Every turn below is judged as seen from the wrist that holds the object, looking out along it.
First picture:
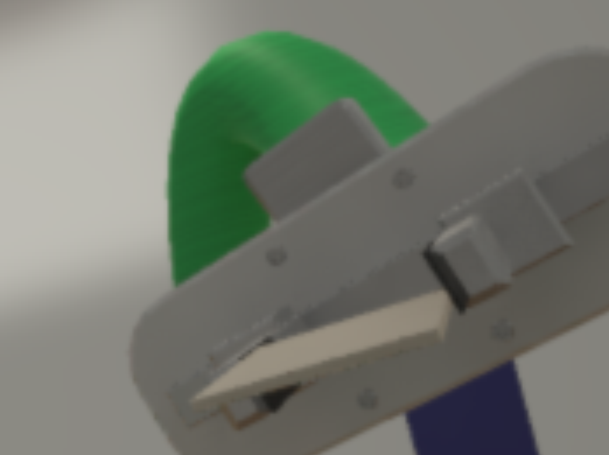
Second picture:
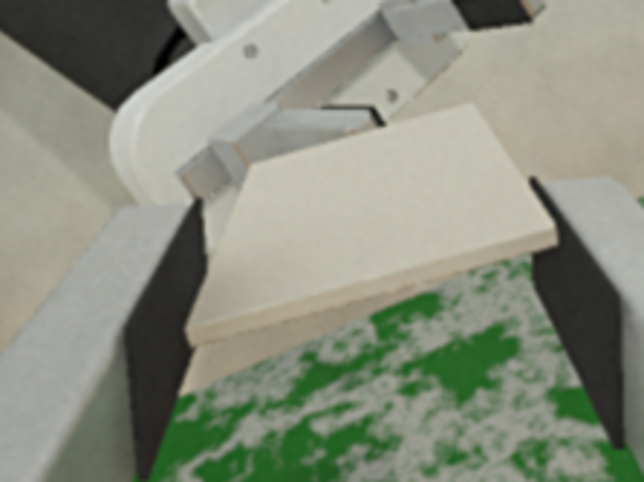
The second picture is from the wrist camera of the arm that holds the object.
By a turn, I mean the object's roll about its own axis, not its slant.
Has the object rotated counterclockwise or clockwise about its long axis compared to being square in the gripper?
Counterclockwise
